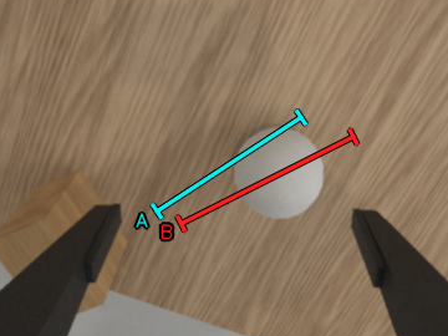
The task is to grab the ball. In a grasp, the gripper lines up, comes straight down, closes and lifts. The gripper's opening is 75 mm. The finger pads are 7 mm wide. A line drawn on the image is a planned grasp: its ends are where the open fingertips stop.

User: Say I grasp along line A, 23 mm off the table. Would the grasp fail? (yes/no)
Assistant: yes
